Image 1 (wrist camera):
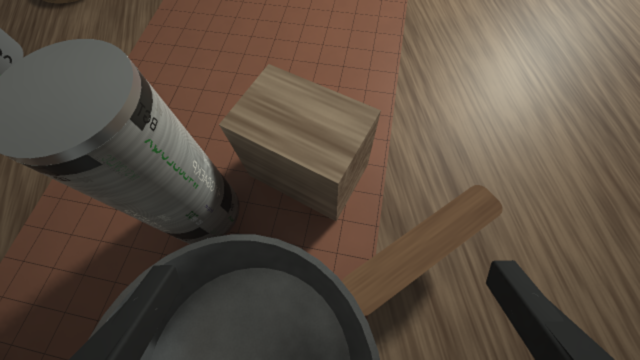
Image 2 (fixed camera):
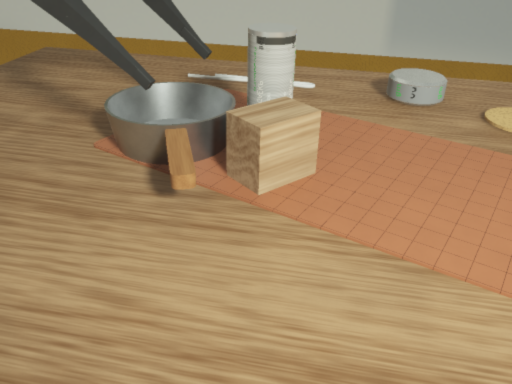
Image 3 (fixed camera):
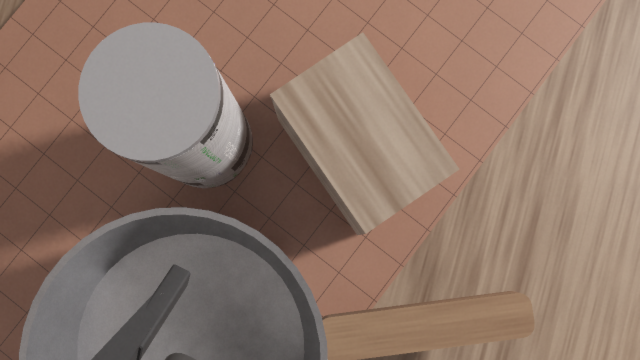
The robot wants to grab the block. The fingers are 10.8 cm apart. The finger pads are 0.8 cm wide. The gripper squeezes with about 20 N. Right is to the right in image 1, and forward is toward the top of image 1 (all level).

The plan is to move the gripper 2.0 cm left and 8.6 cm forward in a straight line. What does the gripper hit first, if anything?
The can
